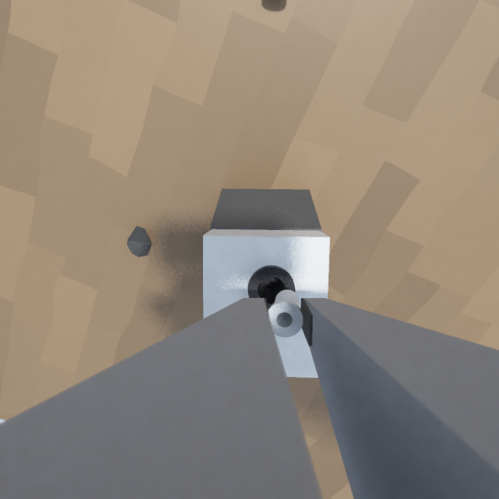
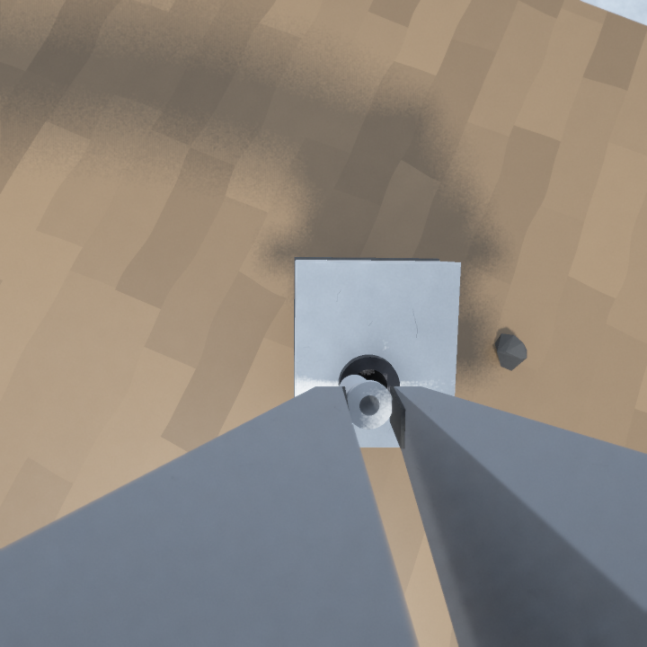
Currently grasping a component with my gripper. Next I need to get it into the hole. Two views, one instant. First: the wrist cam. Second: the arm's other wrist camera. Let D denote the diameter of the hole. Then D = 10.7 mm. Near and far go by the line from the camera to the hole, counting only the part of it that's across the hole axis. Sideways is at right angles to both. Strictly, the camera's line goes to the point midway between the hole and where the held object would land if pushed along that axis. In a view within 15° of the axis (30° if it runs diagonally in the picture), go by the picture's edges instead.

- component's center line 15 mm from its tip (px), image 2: (366,402)
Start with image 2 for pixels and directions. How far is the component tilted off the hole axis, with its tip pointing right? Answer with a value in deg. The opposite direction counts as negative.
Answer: -7.4
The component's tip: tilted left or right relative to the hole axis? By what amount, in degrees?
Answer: left, 7.4 degrees
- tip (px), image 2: (354,390)
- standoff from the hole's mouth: 9.3 mm
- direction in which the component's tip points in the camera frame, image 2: [-0.15, -0.07, 0.99]
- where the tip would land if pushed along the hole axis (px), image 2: (350,381)
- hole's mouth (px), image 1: (271,290)
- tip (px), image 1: (287,301)
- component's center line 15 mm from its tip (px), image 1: (285,316)
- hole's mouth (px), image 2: (369,386)
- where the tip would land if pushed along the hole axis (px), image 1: (285,294)
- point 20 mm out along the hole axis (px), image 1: (272,304)
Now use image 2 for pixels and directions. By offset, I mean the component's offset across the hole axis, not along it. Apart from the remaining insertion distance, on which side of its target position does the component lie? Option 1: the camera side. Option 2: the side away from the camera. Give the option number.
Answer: 1
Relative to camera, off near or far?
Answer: Near
